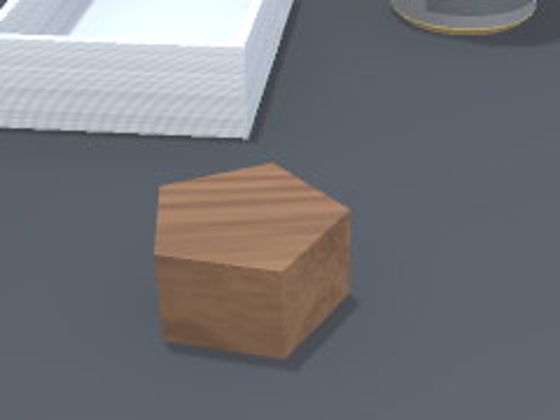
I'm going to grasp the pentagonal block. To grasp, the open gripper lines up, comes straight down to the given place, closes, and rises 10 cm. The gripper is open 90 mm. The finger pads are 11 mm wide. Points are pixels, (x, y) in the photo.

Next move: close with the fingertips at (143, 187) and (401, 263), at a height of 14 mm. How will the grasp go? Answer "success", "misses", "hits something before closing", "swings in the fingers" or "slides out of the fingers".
success
